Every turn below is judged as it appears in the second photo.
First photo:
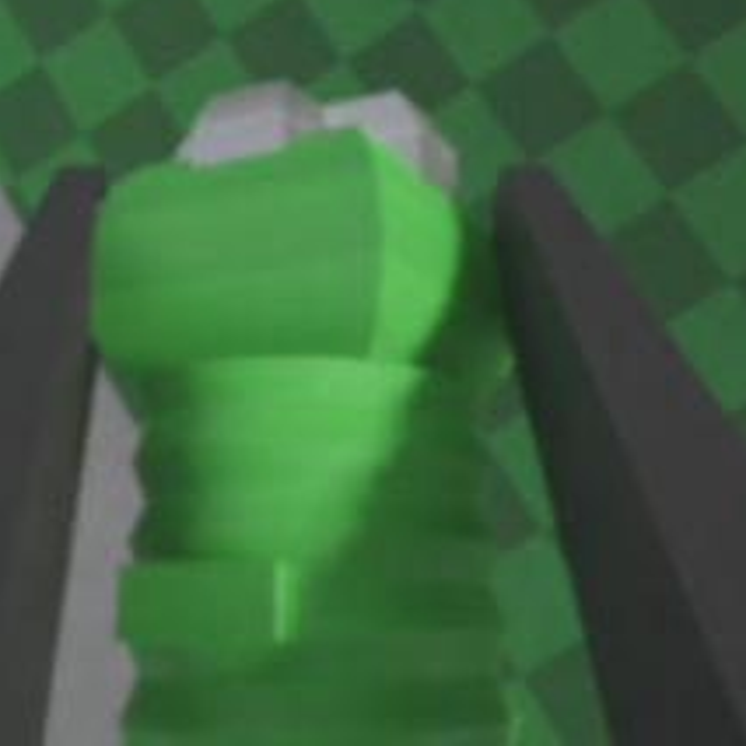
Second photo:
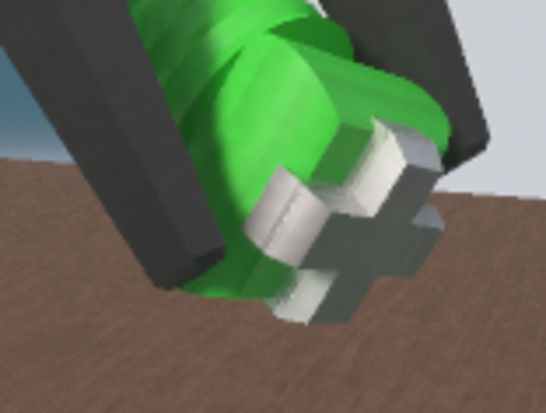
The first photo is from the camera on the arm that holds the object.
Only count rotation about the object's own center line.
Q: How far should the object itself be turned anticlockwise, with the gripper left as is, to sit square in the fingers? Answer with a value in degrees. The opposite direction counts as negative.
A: 30
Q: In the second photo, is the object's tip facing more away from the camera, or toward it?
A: toward
